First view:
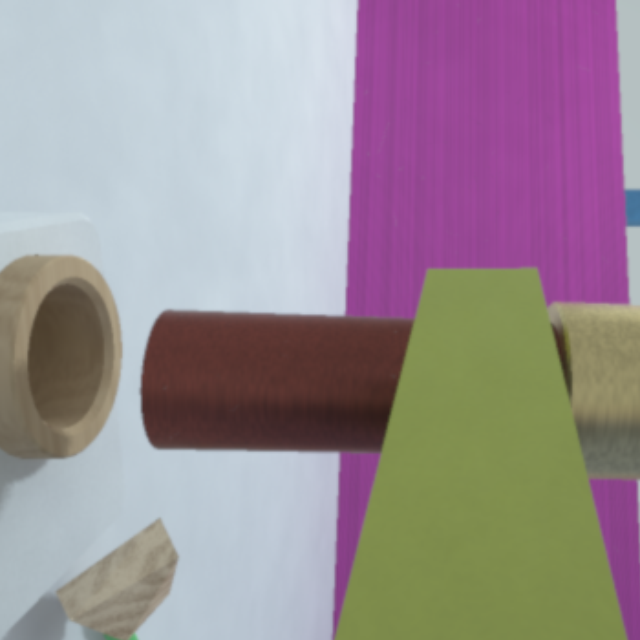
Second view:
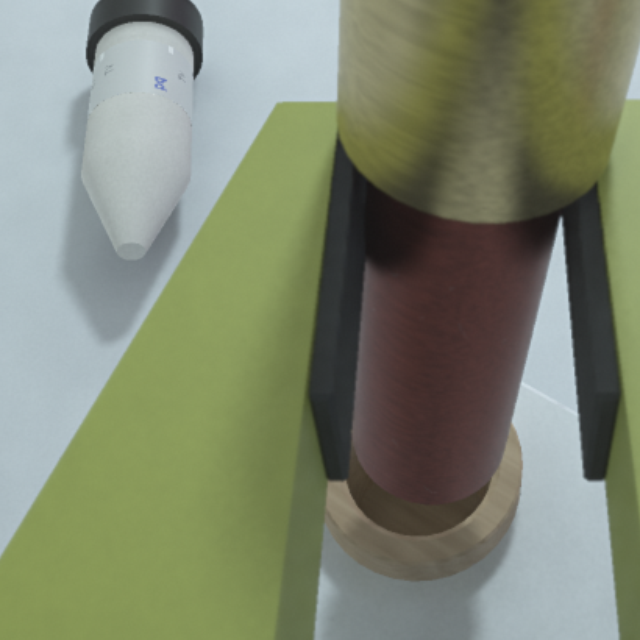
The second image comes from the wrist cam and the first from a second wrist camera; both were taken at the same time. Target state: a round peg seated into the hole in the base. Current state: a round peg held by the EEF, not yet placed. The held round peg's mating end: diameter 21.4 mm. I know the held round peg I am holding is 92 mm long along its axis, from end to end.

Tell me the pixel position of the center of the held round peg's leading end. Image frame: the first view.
(165, 378)
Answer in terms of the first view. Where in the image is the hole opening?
(75, 355)
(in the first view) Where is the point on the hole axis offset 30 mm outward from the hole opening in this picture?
(269, 356)
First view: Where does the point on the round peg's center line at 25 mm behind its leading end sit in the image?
(330, 383)
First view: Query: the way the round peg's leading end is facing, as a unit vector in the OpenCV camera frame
[-0.99, -0.04, -0.10]
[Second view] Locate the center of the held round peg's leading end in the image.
(429, 430)
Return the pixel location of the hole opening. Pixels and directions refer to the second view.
(418, 458)
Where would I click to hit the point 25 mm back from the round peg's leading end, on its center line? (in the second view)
(445, 323)
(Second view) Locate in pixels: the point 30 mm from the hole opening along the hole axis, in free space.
(415, 349)
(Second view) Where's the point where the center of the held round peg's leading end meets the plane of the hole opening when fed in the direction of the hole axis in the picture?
(430, 478)
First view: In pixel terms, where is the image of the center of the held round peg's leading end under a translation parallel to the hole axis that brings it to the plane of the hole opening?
(71, 378)
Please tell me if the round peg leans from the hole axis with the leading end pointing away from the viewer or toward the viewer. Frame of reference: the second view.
toward
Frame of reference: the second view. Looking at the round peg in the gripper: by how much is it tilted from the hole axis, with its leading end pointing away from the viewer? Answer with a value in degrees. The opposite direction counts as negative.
-2
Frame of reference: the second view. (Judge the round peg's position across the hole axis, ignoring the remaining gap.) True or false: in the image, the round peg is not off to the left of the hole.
True
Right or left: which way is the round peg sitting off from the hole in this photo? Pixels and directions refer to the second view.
right
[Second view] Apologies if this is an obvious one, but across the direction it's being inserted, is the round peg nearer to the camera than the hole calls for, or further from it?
nearer
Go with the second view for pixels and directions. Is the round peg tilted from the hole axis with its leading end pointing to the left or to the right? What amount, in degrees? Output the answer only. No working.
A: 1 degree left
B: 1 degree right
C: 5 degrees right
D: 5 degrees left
D
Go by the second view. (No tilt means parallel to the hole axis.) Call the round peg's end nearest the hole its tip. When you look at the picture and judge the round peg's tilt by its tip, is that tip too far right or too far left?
The tip is too far left.
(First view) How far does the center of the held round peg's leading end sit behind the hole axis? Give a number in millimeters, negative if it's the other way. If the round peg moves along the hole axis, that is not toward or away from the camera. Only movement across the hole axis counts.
-0.7
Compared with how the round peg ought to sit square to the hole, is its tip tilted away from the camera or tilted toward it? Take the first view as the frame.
Toward it
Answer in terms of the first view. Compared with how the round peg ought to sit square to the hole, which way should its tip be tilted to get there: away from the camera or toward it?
Away from the camera
